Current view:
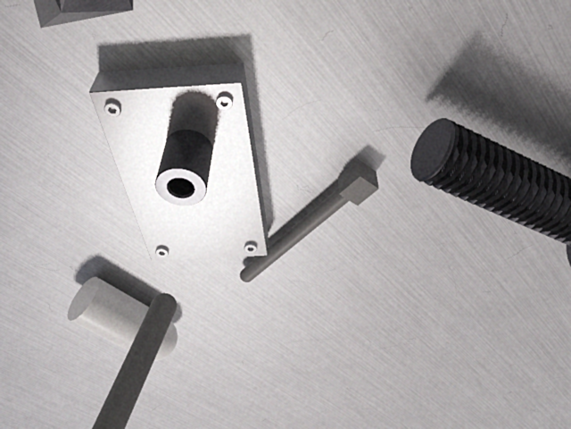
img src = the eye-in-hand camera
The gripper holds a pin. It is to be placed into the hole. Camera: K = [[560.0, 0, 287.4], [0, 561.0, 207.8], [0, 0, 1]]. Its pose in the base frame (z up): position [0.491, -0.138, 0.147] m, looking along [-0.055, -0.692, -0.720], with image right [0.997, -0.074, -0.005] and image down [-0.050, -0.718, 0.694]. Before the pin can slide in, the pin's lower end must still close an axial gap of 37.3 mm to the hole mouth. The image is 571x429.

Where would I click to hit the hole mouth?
(180, 188)
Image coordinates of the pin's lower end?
(168, 295)
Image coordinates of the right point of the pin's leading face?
(174, 297)
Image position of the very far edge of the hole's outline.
(179, 196)
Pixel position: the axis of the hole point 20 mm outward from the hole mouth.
(169, 240)
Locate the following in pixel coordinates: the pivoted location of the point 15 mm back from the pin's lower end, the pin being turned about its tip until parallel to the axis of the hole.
(157, 351)
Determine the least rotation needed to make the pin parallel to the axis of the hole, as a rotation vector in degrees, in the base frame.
[0, 12, 0]
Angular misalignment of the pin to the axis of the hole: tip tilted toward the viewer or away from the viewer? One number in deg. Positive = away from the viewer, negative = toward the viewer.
-4.3
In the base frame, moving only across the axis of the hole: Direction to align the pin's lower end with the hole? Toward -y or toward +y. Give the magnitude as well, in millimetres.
1 mm +y
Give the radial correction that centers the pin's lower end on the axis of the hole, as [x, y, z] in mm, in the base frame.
[-2.4, 0.6, 0.0]
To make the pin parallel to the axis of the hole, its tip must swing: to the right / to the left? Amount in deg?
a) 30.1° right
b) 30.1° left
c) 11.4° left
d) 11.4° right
c
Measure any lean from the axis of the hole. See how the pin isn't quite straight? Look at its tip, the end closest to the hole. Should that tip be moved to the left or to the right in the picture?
Left
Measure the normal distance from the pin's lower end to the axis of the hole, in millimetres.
2
